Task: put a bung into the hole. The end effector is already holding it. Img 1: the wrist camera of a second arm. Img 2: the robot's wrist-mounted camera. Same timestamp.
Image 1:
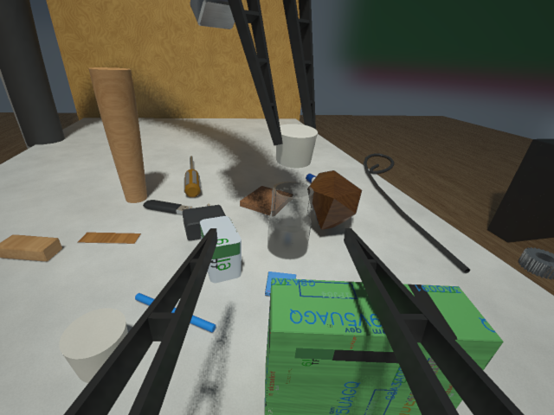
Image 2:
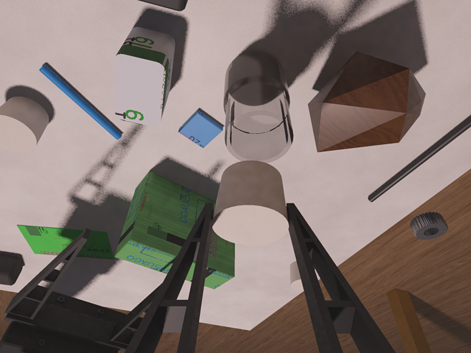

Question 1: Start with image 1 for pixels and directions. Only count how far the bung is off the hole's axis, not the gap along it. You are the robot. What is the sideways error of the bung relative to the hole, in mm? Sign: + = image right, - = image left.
-1.9 mm

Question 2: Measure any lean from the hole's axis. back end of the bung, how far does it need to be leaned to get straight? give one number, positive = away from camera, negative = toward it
+5°

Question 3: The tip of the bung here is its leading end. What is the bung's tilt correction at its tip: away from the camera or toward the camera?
The tip needs 5° toward the camera.

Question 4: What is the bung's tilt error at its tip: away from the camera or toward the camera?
The tip is off by 5° away from the camera.

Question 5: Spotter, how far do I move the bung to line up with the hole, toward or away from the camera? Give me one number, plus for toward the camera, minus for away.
-4.2 mm

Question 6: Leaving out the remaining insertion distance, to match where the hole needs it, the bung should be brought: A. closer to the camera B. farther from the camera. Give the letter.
B
